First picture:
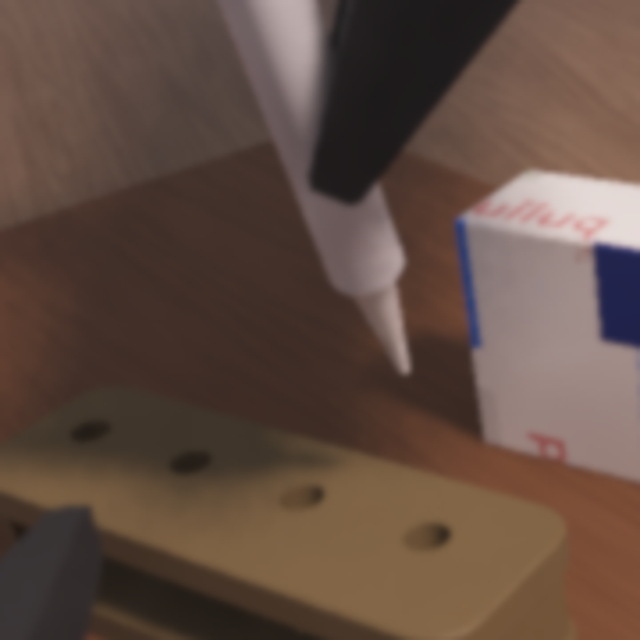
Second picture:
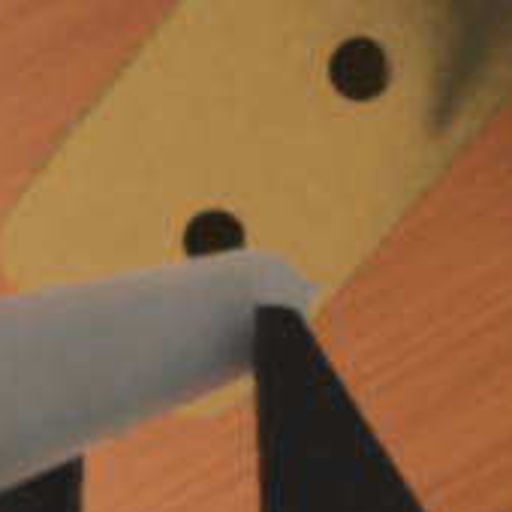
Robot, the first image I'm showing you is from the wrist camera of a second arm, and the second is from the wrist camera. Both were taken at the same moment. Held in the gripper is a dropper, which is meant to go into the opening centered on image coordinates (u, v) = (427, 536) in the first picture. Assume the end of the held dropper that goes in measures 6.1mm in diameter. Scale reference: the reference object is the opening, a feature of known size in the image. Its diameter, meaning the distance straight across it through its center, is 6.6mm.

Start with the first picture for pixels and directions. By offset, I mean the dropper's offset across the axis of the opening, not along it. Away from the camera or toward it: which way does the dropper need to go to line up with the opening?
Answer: toward
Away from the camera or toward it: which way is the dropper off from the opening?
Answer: away
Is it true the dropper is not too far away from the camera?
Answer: No
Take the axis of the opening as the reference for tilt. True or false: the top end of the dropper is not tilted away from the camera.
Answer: True
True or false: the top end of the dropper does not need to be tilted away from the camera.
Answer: False
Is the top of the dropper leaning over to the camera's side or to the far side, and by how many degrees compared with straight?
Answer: To the camera's side, 20 degrees.
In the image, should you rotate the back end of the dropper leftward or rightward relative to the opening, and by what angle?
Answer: Rightward, 7°
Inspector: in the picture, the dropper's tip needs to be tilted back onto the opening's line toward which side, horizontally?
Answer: Left
